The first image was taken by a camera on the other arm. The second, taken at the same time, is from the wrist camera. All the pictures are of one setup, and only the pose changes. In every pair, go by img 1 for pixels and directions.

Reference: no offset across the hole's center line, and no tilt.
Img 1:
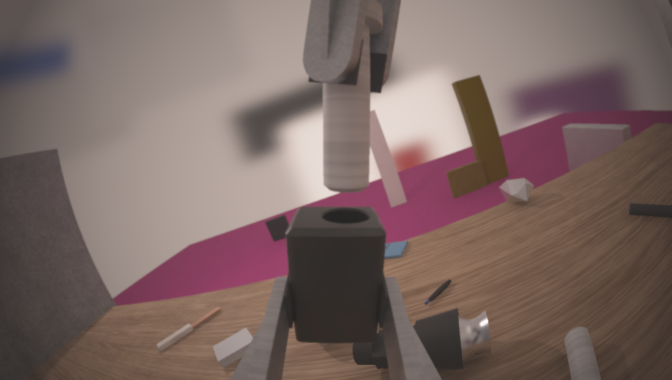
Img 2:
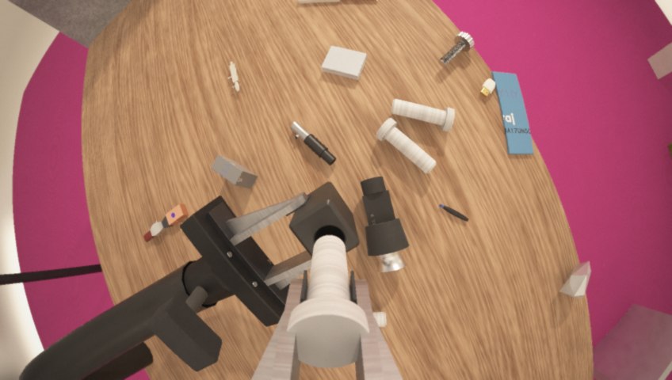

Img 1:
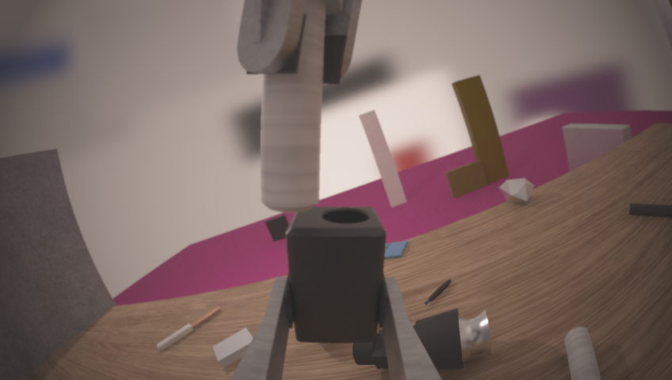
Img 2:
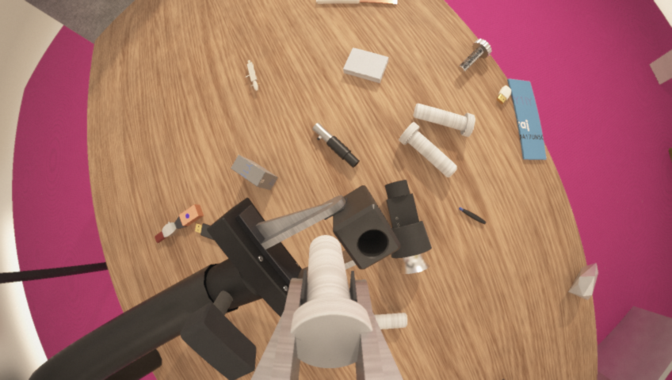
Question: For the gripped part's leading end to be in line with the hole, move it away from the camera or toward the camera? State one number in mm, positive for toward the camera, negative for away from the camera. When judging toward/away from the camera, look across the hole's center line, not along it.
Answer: -23

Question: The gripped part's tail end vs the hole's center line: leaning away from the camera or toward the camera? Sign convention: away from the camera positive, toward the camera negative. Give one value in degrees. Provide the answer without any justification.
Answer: 2

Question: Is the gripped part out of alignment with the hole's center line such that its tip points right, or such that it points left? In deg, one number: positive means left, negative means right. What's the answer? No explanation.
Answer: 2

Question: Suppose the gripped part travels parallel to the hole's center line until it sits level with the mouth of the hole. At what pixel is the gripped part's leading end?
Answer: [292, 236]

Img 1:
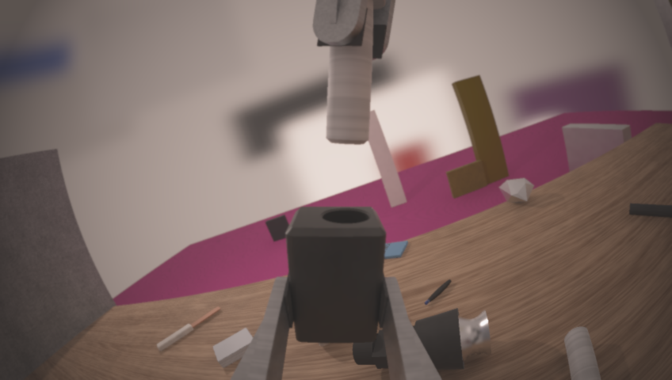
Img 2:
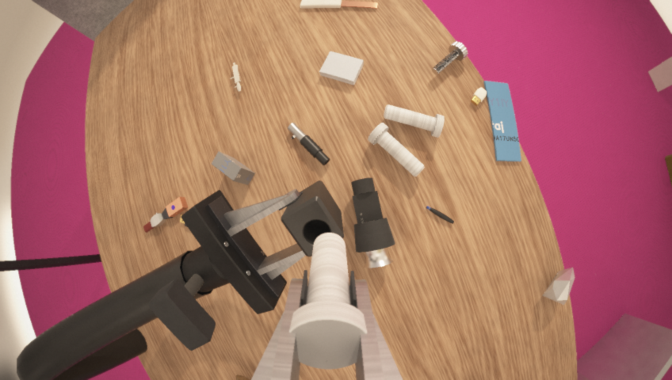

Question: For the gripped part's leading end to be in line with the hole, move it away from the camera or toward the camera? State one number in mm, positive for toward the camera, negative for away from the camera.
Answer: 10

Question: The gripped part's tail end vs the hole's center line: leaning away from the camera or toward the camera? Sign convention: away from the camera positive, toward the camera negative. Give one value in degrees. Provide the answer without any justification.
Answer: -1

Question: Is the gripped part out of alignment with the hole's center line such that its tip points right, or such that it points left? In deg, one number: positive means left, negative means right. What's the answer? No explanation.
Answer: 2

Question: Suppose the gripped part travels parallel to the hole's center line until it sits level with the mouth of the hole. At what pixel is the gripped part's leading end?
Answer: [346, 208]

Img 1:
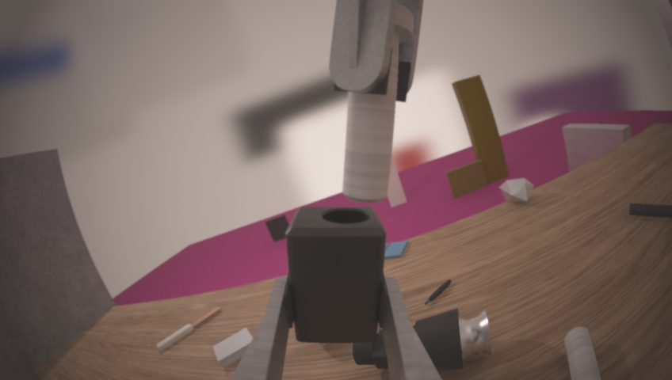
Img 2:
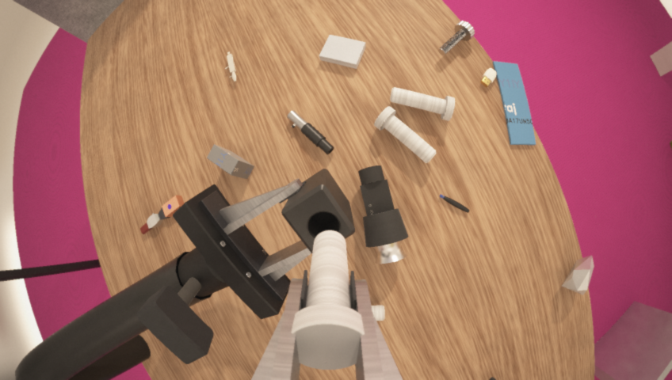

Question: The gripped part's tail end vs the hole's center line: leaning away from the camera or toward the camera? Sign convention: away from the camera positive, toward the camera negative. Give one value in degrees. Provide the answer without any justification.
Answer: -2

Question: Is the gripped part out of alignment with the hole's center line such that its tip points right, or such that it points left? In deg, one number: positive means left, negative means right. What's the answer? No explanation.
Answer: 3

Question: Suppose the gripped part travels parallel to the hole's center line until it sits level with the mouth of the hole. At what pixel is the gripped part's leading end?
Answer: [364, 215]

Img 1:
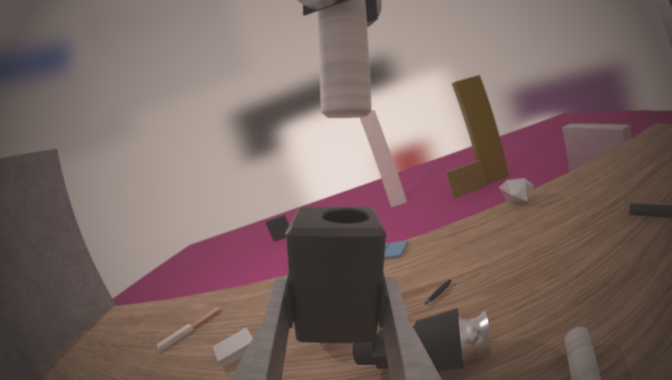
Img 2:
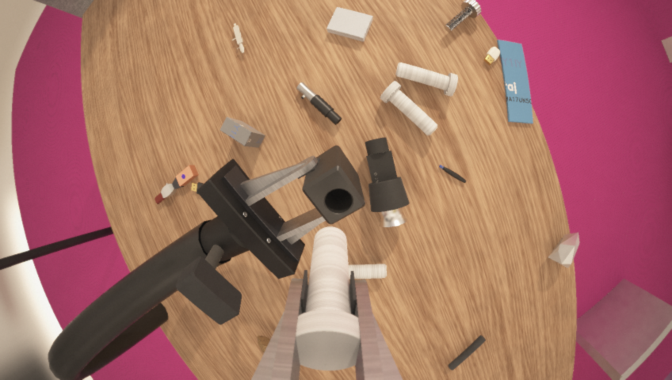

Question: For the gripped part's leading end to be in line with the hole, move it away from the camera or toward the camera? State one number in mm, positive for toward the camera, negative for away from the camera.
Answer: -6

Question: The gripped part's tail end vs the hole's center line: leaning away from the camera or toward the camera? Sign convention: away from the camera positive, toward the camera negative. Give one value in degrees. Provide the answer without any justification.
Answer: 1

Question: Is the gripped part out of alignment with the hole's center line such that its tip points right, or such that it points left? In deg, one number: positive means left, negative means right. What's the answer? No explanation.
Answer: -2

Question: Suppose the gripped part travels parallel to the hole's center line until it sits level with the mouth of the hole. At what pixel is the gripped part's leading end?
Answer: [345, 220]

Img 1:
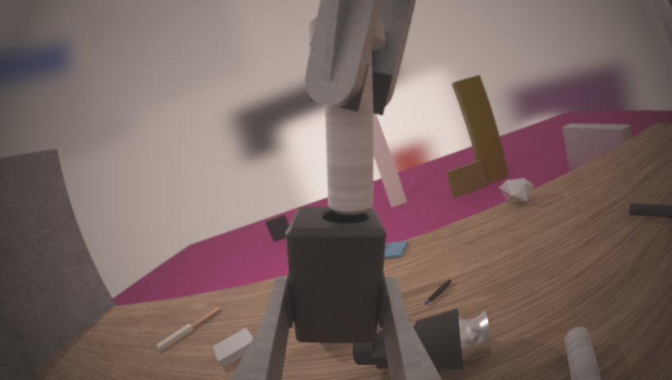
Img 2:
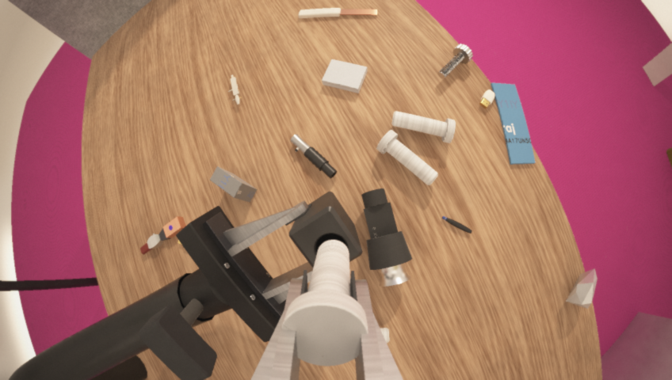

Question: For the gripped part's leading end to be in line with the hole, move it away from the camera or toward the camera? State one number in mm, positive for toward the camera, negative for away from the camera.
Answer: 0

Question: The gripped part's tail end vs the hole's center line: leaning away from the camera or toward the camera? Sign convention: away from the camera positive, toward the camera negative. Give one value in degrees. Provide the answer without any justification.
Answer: -2

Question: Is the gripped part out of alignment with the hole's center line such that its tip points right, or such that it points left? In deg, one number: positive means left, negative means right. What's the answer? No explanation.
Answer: -1

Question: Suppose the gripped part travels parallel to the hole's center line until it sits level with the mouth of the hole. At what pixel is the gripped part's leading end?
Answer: [350, 214]
